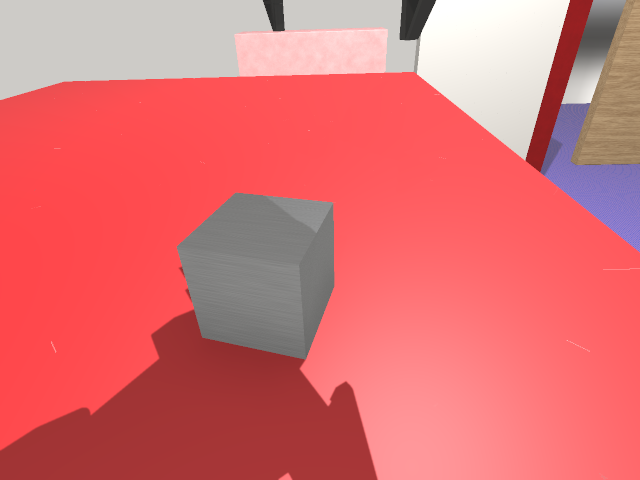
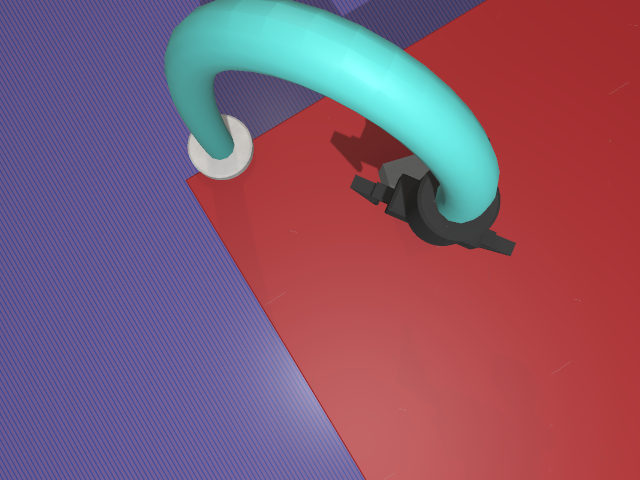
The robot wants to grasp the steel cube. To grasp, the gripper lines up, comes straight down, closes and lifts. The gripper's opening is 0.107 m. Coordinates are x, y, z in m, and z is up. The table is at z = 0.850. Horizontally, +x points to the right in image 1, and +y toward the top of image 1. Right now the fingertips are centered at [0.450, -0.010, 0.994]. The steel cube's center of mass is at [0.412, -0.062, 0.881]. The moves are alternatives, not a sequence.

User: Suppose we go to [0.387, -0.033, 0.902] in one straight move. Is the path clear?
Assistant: No.

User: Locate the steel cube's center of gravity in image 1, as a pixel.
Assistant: [268, 269]

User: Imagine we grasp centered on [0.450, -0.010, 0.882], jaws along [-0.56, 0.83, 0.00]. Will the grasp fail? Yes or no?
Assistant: Yes
